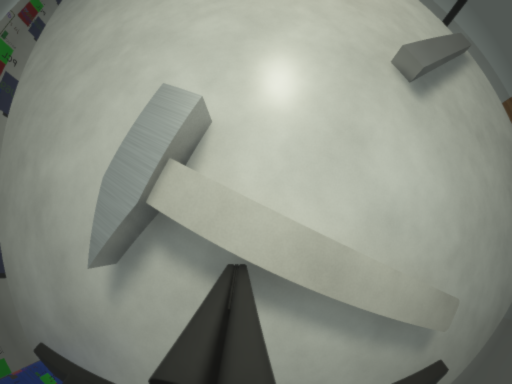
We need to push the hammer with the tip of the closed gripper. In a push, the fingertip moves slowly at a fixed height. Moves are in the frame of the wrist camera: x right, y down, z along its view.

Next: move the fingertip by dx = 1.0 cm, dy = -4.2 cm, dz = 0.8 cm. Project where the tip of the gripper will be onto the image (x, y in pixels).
(256, 197)

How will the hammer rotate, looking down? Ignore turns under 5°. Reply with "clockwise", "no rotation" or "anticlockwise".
anticlockwise

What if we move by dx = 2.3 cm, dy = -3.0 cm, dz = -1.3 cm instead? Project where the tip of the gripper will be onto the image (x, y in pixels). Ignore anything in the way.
(286, 227)
